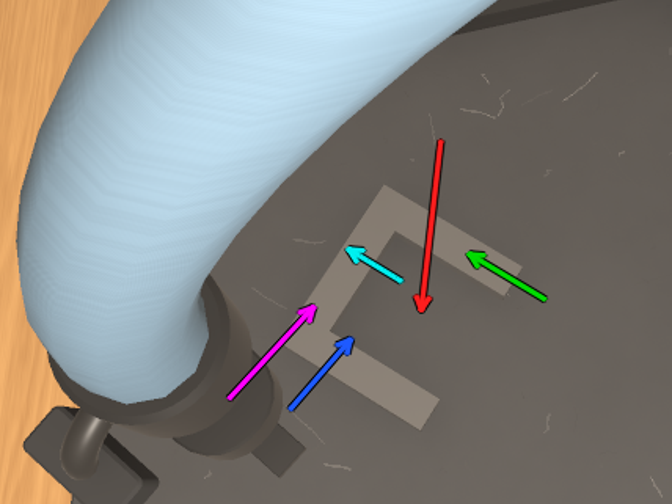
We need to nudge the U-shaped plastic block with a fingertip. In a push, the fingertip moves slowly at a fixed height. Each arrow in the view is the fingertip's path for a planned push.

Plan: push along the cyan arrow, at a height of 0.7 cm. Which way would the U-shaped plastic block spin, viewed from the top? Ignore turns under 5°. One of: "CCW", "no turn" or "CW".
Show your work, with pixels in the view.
The push goes from (400, 280) to (349, 249).
In the view, it goes mostly left.
The center of mass is at (387, 297).
The push's line passes above the center of mass.
Pushing left, above the center of mass, turns it counterclockwise.
Answer: CCW
